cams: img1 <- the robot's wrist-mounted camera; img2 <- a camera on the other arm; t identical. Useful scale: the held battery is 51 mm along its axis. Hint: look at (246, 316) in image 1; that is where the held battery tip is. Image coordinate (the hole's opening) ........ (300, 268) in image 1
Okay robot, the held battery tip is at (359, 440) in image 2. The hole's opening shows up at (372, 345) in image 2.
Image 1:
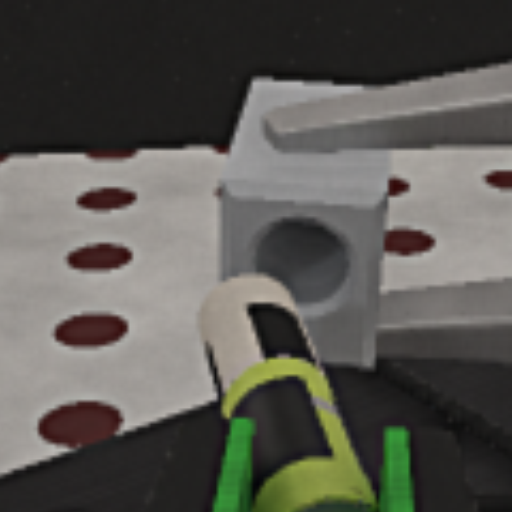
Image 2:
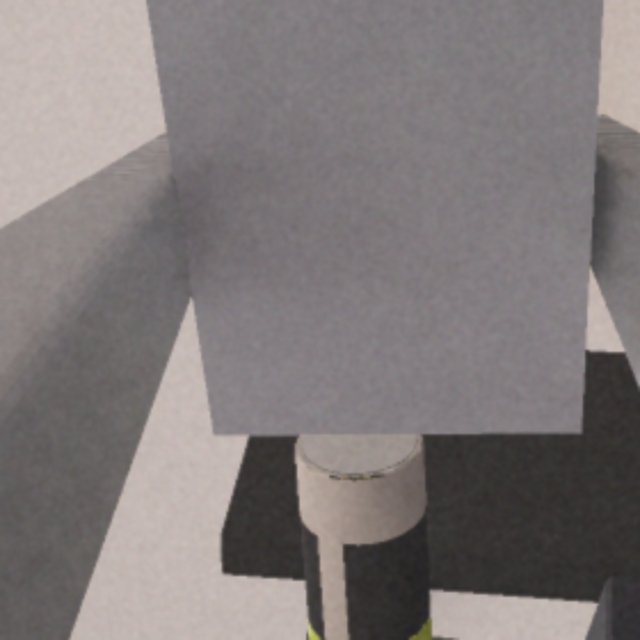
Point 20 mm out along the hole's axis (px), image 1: (290, 331)
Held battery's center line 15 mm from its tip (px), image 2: (366, 556)
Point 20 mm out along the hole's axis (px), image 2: (381, 480)
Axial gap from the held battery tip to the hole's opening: 21 mm
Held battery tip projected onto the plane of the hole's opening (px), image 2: (349, 300)
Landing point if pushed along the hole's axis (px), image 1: (261, 250)
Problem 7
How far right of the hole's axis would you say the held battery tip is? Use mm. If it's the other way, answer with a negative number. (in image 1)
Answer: -7
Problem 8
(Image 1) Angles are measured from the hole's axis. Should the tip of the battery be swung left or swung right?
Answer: It should be swung right.
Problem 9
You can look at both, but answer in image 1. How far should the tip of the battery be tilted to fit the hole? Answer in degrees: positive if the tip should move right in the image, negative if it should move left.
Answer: +17°
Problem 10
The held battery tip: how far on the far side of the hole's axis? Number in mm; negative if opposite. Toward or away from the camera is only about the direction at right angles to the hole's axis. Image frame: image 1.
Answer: -2
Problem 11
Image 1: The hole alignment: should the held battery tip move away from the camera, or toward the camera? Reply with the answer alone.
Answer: Away
